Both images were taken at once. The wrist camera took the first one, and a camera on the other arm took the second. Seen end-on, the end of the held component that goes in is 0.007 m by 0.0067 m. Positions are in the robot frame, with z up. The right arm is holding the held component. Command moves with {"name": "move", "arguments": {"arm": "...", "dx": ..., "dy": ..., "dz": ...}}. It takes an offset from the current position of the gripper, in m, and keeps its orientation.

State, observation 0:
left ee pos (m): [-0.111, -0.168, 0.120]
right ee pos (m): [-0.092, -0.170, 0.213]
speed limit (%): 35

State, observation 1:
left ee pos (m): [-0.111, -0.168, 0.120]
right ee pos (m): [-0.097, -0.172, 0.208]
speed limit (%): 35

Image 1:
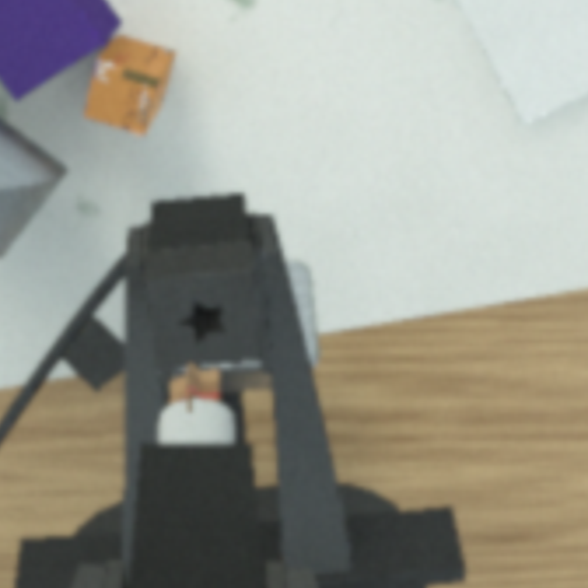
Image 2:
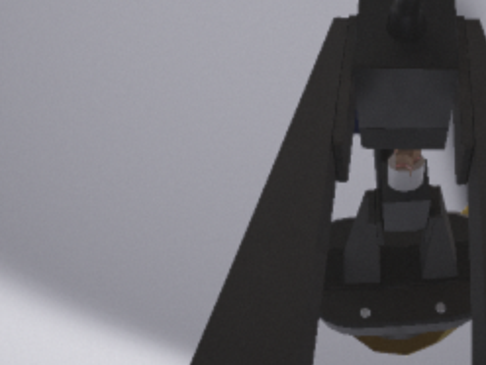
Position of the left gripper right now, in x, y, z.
[-0.111, -0.168, 0.120]

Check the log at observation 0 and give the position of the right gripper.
[-0.092, -0.170, 0.213]

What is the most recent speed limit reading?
35%
